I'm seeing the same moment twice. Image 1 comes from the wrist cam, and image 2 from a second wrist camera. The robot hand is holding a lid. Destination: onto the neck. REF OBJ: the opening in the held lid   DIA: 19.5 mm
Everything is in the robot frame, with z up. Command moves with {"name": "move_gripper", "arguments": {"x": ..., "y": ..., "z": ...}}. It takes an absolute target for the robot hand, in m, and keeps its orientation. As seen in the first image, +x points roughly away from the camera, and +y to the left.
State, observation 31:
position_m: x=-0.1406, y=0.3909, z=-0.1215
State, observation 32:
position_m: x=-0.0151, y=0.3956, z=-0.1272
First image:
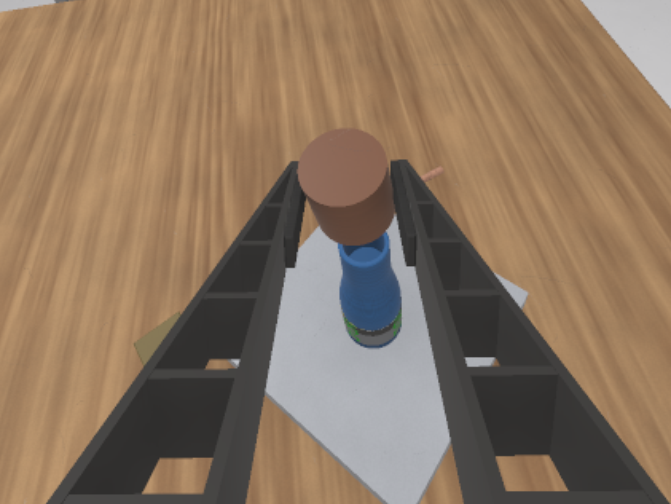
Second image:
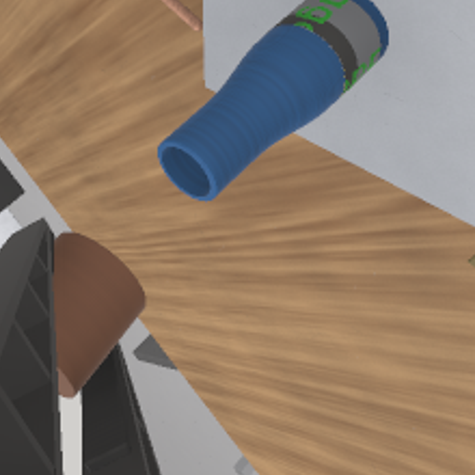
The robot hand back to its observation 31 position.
{"name": "move_gripper", "arguments": {"x": -0.1406, "y": 0.3909, "z": -0.1215}}
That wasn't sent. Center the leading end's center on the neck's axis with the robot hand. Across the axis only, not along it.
{"name": "move_gripper", "arguments": {"x": -0.0064, "y": 0.3951, "z": -0.1272}}
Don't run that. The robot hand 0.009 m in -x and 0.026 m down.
{"name": "move_gripper", "arguments": {"x": -0.0241, "y": 0.3956, "z": -0.1532}}
